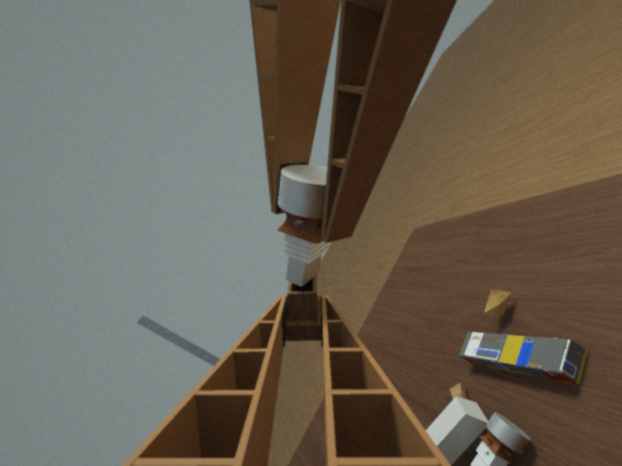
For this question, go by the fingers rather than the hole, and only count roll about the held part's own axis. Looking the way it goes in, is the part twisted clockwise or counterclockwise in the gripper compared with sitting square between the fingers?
It's twisted counterclockwise in the gripper.
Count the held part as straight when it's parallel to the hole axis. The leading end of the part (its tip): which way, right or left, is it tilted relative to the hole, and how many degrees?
Left, 9°
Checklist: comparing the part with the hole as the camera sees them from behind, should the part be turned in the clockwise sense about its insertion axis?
No
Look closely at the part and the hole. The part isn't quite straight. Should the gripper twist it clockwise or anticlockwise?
anticlockwise
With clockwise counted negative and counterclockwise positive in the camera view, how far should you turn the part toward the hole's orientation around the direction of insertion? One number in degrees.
+28°
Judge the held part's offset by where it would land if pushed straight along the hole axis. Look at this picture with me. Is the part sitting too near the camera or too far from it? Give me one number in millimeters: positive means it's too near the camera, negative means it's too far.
-2 mm
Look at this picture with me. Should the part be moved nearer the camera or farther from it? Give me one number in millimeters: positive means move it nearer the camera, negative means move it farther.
+2 mm
